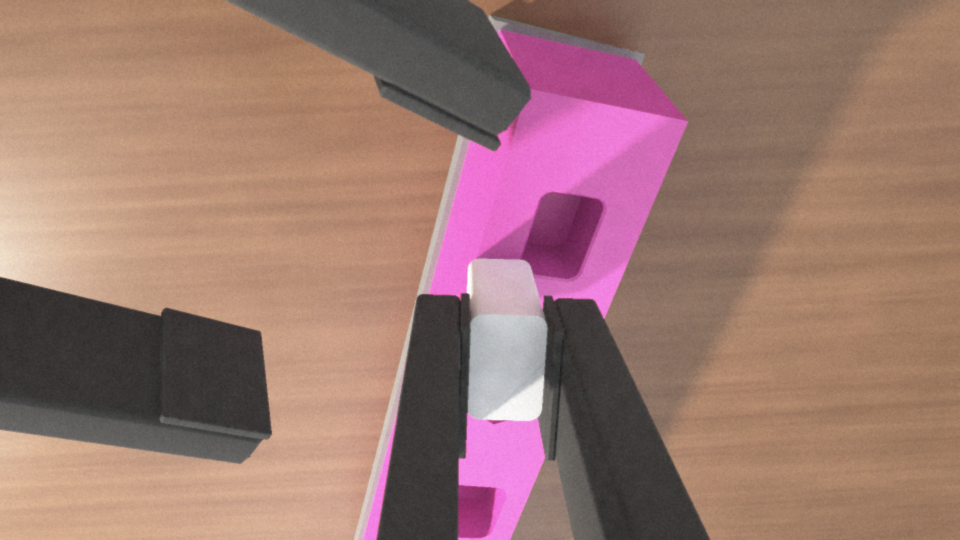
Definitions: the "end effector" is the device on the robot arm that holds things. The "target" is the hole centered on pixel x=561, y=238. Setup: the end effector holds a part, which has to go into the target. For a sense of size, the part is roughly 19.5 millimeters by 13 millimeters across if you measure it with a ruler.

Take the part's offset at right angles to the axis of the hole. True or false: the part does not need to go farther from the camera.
True

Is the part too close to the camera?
No.

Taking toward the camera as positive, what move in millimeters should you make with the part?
9 mm

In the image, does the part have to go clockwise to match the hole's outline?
Yes.

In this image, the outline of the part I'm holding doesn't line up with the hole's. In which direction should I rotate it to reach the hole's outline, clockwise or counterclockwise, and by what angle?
Clockwise, 11°.

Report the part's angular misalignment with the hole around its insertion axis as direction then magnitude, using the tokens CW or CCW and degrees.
CCW 11

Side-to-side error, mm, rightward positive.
-16 mm

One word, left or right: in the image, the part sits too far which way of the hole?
left

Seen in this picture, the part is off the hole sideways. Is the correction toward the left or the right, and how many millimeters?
Toward the right, 16 mm

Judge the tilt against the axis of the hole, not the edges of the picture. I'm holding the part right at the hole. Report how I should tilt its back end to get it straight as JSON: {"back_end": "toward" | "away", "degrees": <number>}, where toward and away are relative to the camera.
{"back_end": "away", "degrees": 18}
